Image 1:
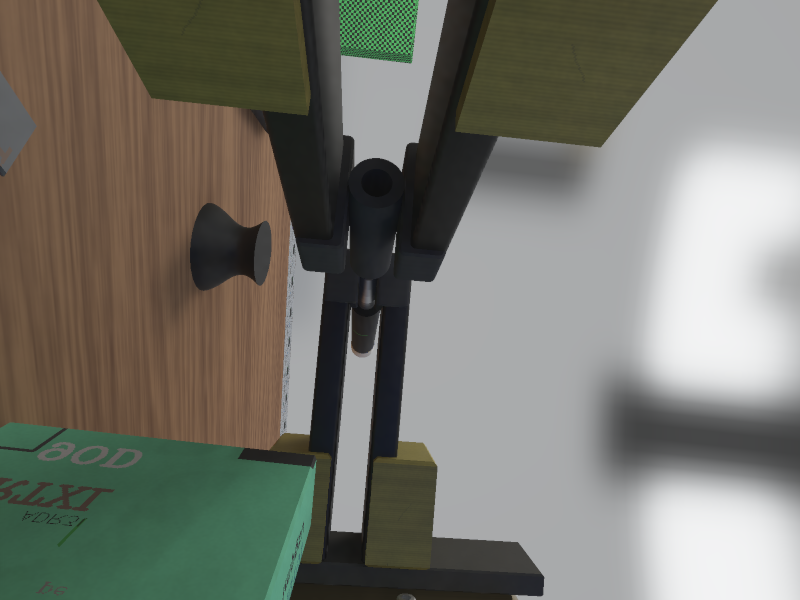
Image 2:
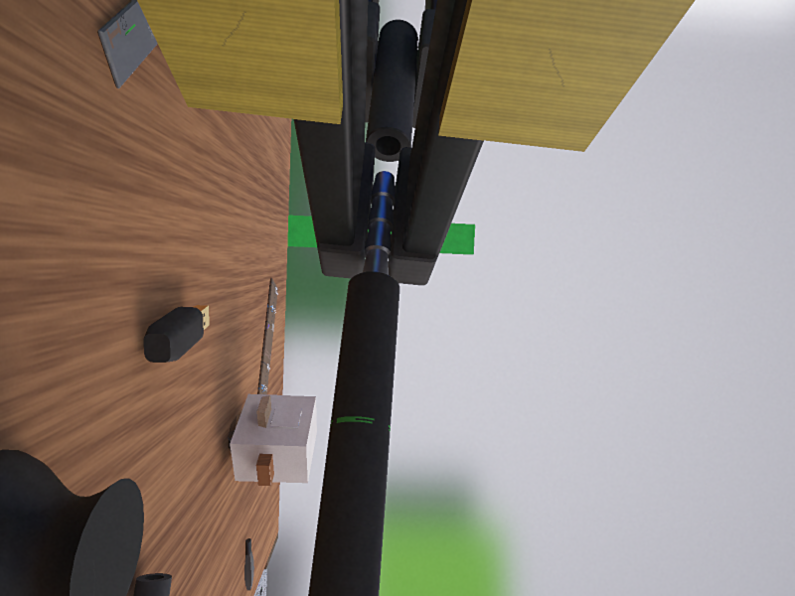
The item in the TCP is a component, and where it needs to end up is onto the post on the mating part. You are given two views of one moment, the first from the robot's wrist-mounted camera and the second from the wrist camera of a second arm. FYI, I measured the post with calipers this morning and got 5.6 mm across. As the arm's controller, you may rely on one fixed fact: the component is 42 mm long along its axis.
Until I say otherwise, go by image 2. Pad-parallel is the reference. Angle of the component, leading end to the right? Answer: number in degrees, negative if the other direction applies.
0

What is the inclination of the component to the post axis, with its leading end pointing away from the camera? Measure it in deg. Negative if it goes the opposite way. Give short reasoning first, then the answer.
Leading end at (388, 145)
30 mm back along its center line: (396, 65)
If it were straight, that would be at (396, 65)
The difference has a component of 0.0 px nearer to the camera
At about 3.36 px/mm, that's 0.0 / 3.36 = 0.0 mm
Its tail end leans asin(0.0 / 30) = 0° that way
=> 0

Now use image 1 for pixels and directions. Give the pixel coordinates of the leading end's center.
(370, 260)

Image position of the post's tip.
(368, 273)

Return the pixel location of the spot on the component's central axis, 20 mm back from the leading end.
(372, 229)

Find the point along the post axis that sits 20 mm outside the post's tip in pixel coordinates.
(371, 246)

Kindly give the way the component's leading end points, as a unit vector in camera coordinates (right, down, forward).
[-0.08, 0.29, 0.95]

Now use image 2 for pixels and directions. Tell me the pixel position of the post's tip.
(384, 177)

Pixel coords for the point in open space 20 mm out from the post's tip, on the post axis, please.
(390, 117)

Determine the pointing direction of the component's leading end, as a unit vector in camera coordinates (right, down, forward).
[-0.06, 0.86, -0.51]

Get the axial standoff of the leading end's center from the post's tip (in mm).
10.1 mm

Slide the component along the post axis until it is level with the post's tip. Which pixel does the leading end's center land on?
(385, 177)

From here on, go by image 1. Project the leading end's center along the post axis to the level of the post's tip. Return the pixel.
(369, 273)
